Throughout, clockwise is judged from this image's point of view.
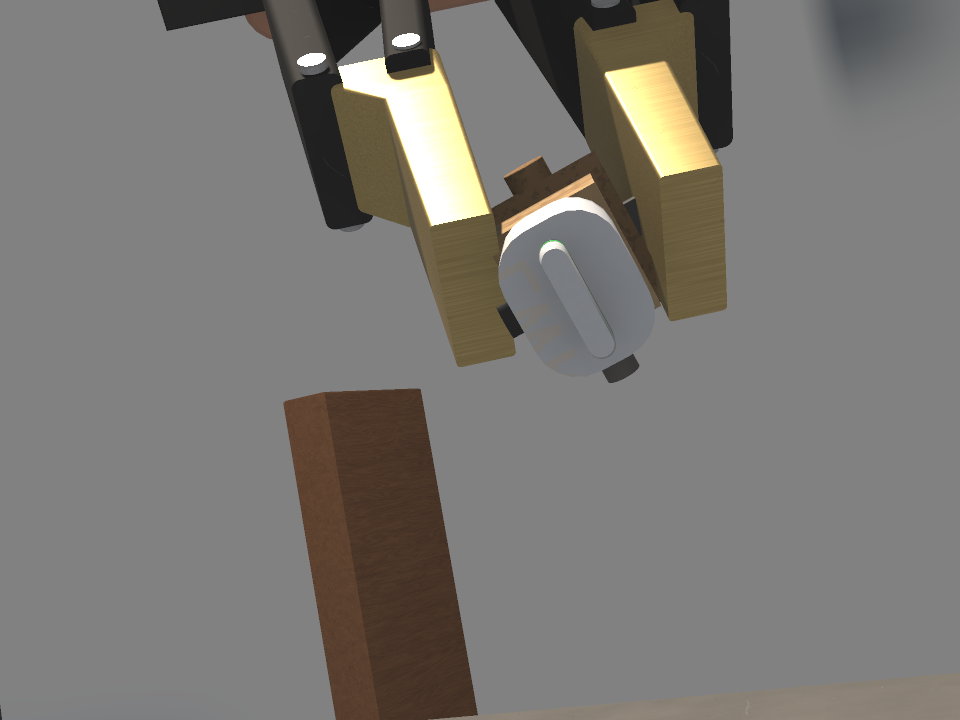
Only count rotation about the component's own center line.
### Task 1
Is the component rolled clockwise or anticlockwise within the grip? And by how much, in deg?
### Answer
anticlockwise, 18°
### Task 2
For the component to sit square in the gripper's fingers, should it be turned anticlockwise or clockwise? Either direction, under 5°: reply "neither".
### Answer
clockwise
